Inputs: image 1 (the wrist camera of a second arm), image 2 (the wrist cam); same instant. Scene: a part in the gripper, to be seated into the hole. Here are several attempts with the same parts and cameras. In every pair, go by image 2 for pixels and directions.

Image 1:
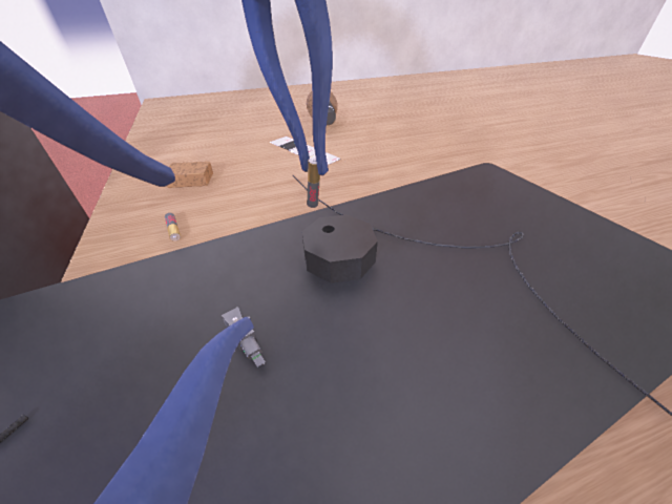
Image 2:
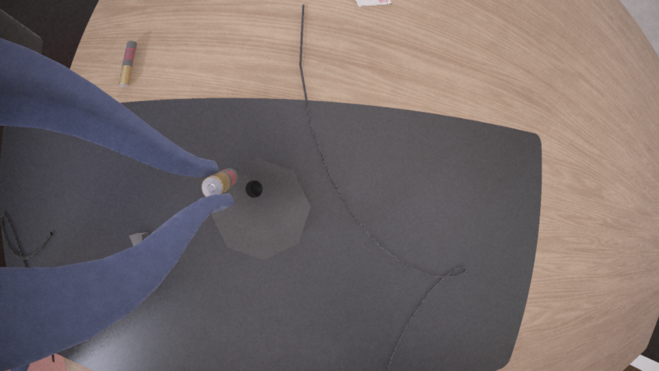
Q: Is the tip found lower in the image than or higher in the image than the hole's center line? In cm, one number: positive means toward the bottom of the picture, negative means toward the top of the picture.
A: -0.80
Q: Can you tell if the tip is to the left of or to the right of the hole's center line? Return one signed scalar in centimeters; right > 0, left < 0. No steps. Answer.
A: -1.13
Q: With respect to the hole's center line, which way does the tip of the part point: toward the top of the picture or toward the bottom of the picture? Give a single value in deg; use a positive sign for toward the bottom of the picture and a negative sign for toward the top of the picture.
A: -7
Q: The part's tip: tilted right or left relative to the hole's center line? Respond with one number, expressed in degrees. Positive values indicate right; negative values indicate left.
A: -3
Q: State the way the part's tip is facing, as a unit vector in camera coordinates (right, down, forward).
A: [-0.18, -0.14, 0.97]

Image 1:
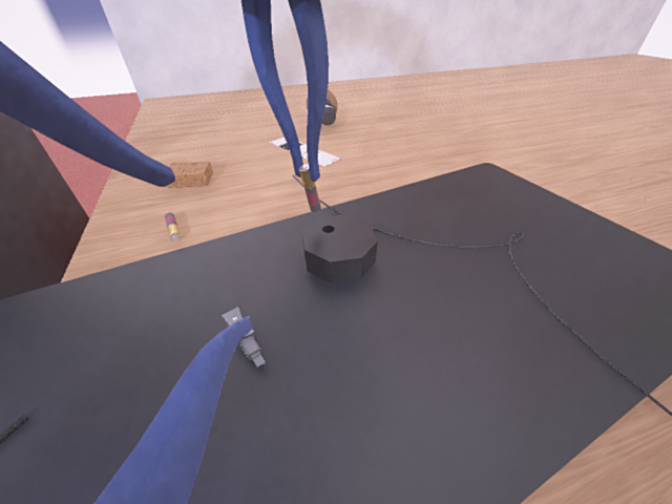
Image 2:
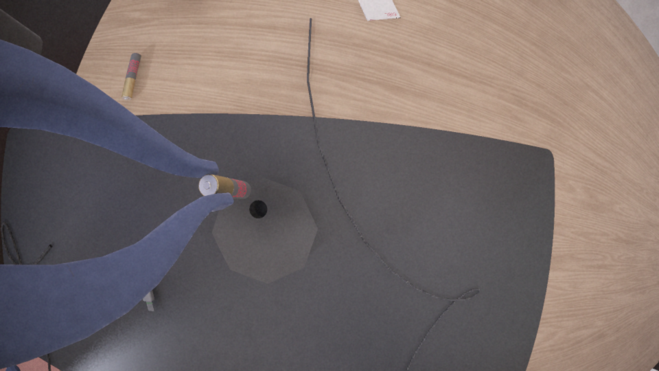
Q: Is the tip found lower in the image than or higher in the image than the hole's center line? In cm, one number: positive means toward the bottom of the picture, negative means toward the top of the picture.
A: -1.20
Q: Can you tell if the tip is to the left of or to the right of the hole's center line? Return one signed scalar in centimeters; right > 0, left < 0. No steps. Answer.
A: -0.65
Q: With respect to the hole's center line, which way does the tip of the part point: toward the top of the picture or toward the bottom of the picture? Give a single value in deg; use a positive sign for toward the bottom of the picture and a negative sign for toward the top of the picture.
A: 0
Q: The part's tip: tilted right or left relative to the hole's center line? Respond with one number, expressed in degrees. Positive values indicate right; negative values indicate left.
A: 9
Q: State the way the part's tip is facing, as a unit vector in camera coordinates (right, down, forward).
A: [0.06, 0.06, 1.00]

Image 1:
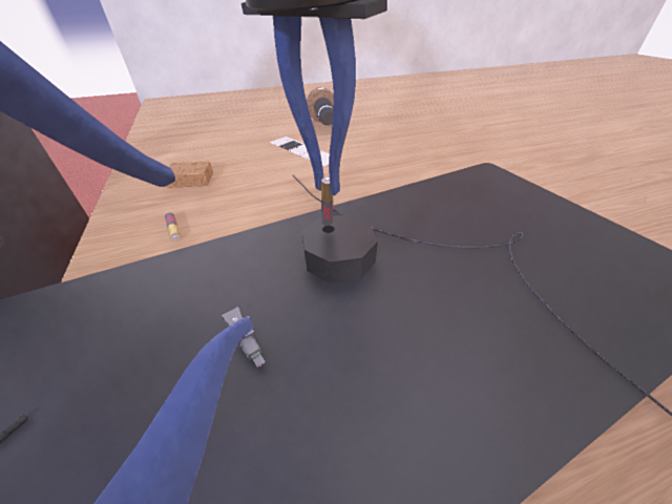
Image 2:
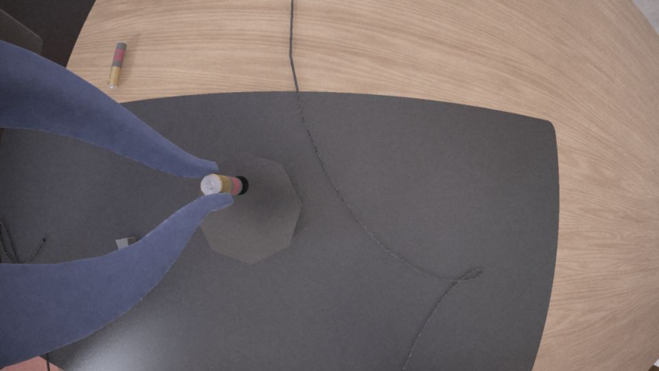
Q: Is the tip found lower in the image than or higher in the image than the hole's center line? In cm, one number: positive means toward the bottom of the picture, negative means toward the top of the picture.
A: 0.08
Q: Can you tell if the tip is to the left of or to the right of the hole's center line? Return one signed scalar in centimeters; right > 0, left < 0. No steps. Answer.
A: -0.12
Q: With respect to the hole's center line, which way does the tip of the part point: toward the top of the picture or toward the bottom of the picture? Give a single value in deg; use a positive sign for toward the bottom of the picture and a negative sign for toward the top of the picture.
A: -2
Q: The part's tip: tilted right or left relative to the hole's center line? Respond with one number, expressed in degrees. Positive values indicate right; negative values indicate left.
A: -1
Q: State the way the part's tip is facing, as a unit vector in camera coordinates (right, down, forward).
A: [-0.10, 0.01, 0.99]

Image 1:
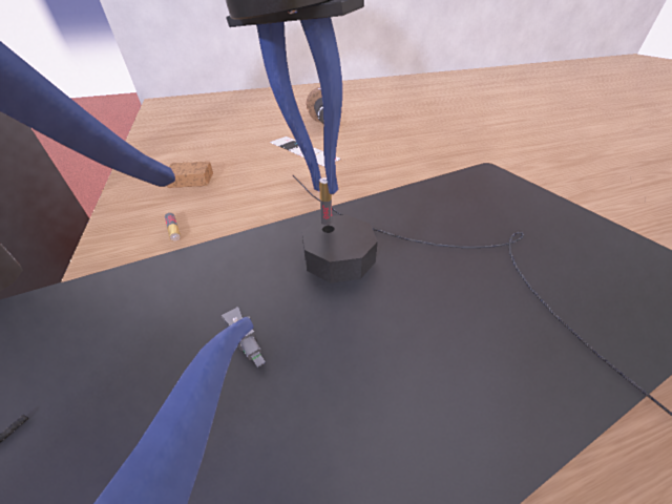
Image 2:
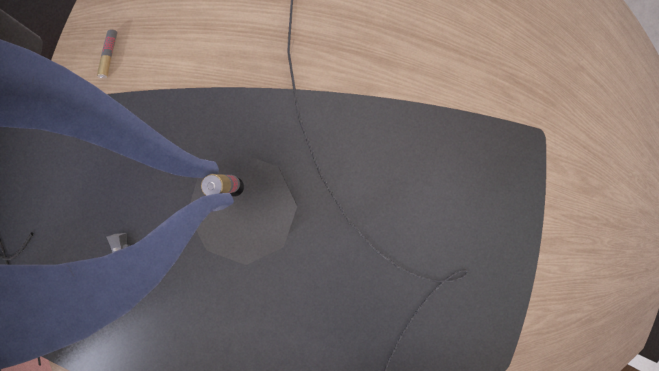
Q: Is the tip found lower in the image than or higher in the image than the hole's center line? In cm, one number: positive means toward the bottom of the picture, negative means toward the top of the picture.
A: -0.20
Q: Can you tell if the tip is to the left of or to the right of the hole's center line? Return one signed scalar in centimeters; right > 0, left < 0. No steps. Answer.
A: -0.05
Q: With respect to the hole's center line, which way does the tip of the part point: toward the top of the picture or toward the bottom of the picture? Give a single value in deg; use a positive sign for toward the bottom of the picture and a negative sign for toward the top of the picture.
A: 0
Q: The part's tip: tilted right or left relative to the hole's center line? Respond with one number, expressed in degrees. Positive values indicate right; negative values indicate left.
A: 0
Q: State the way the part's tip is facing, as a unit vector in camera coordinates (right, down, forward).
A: [-0.15, -0.03, 0.99]

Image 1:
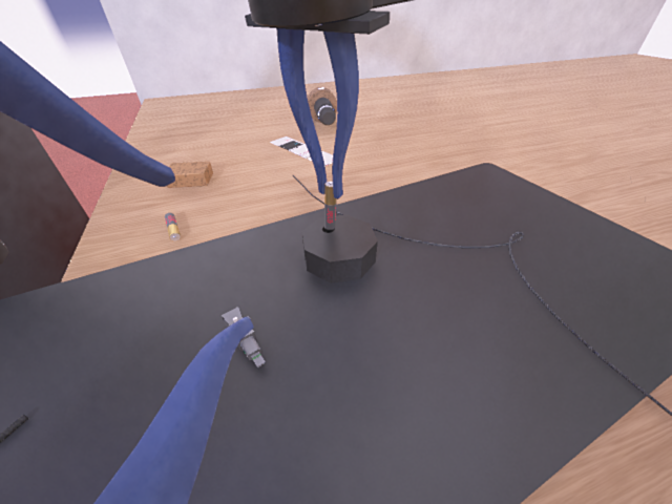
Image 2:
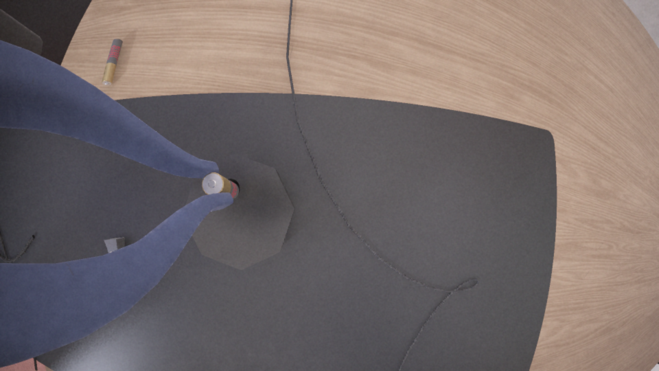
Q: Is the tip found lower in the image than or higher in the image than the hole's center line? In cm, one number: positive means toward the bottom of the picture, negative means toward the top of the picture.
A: 0.15
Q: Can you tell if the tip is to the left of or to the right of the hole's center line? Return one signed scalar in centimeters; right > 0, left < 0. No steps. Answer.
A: 0.09
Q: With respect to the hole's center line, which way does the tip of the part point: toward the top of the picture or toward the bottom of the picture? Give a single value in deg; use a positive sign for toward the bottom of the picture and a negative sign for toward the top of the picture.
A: 2
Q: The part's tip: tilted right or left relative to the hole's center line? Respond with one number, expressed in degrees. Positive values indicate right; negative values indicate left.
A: -4
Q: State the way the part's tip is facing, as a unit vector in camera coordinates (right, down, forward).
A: [-0.17, 0.09, 0.98]

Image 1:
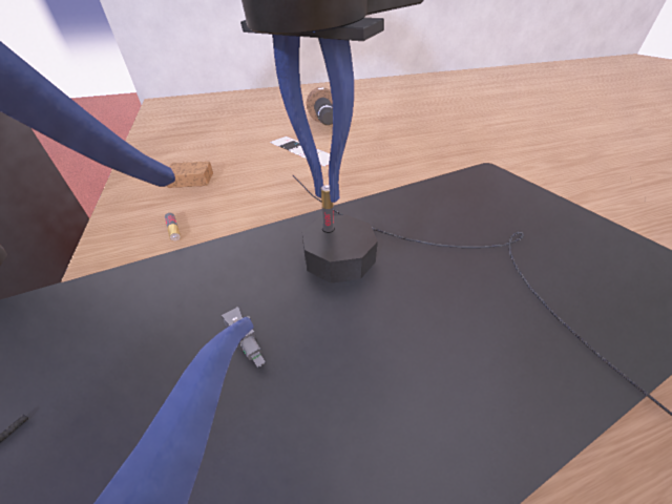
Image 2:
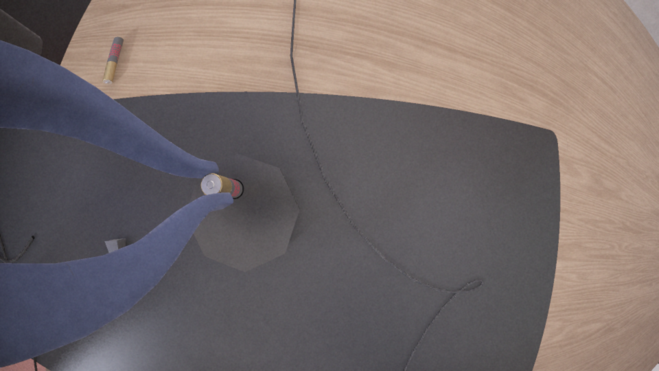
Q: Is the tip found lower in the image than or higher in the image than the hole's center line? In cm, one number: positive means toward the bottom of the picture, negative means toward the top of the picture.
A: 0.00
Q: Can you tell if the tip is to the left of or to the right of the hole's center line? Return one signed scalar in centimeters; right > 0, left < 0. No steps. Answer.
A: 0.00
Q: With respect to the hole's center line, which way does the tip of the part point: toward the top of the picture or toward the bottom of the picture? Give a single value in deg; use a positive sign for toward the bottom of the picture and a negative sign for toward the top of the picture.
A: 0
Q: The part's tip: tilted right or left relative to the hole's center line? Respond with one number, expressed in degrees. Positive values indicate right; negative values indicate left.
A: 0
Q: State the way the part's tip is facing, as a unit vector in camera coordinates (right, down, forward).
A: [-0.10, 0.05, 0.99]
